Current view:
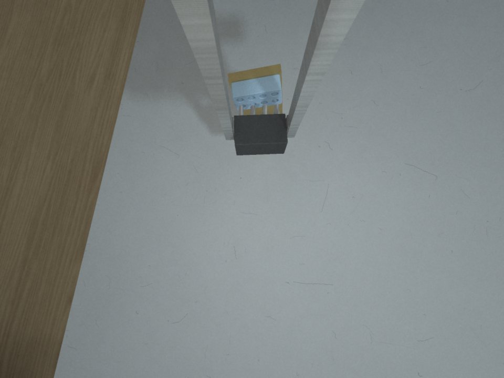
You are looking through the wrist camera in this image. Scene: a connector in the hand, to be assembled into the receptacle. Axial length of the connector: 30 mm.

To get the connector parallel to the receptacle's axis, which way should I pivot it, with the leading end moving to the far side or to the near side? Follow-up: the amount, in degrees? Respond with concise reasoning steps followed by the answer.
If it were straight, the connector would be seen about 59° from end-on
It's seen about 56° from end-on
Its rear end leans 59 - 56 = 3° to the near side, so its leading end points to the far side
Answer: near side, 3 degrees
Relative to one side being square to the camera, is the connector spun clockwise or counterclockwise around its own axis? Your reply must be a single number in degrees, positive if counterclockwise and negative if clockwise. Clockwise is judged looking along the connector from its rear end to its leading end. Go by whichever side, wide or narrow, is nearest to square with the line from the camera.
-3
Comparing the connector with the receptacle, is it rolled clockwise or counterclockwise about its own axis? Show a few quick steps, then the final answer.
Across its leading end, its midline runs from (239, 110) to (277, 109)
Matched to the receptacle, that would run from (239, 112) to (277, 107)
So it's rolled about 8° clockwise
Answer: clockwise
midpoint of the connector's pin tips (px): (258, 110)
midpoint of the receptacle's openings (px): (257, 100)
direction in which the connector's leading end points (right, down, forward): [-0.04, -0.97, 0.25]
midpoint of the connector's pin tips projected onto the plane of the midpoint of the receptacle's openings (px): (257, 99)
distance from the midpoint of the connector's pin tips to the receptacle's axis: 2.0 mm
